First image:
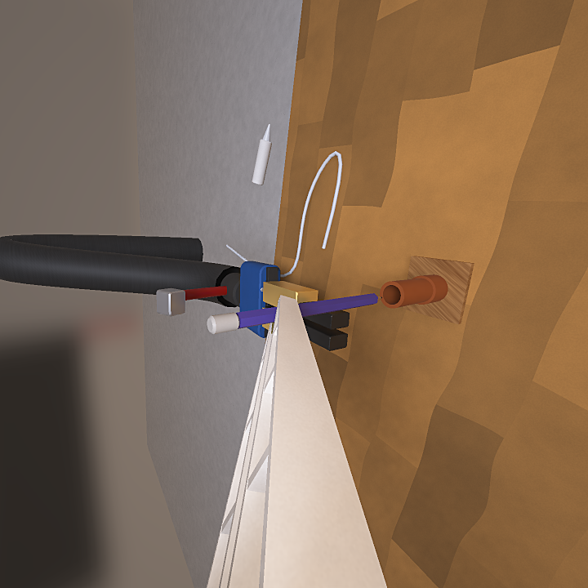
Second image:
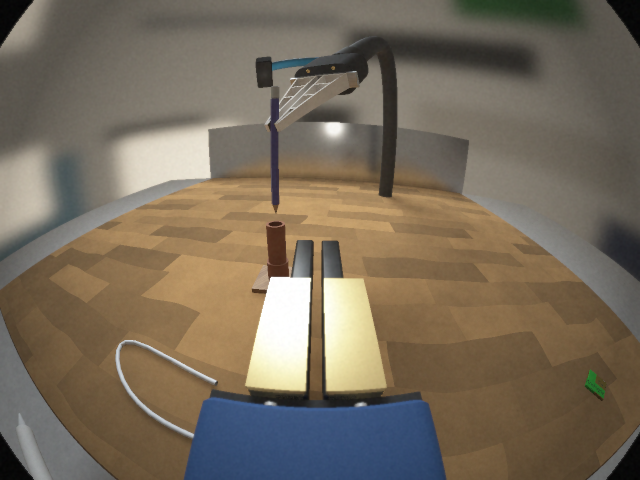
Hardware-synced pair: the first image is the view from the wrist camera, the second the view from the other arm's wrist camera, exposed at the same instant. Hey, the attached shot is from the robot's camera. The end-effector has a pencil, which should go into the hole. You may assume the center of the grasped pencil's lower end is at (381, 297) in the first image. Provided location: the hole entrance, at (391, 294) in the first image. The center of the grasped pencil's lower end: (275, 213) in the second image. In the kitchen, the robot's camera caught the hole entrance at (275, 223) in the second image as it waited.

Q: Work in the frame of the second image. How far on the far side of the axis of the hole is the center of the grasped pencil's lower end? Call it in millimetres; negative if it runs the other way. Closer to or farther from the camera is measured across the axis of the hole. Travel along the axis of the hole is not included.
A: -1
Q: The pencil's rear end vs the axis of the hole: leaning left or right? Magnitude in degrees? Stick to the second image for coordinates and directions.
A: 0°
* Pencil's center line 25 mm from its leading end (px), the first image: (358, 301)
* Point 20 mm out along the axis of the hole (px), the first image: (374, 297)
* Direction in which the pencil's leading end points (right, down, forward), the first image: [0.78, -0.09, 0.62]
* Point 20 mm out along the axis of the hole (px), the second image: (274, 204)
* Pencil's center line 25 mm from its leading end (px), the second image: (275, 188)
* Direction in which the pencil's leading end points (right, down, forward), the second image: [-0.03, 0.91, 0.41]
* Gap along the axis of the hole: 11 mm
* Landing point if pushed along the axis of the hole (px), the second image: (276, 224)
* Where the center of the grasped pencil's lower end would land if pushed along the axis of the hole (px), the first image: (390, 296)
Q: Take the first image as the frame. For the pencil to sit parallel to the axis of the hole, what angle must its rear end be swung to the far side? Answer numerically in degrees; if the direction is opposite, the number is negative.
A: 0
